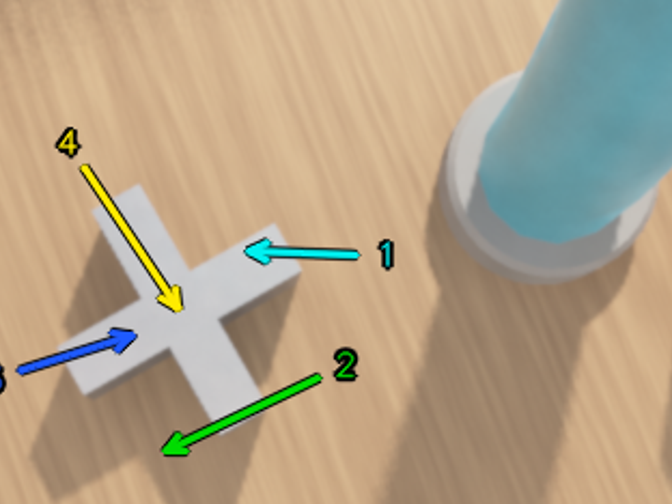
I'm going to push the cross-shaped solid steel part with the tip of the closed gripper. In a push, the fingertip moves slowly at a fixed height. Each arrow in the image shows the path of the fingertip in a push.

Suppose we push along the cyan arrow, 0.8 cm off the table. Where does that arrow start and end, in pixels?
From (355, 255) to (249, 251)

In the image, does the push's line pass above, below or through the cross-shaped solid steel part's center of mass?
Above it

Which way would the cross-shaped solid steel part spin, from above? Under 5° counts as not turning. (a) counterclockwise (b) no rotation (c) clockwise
a
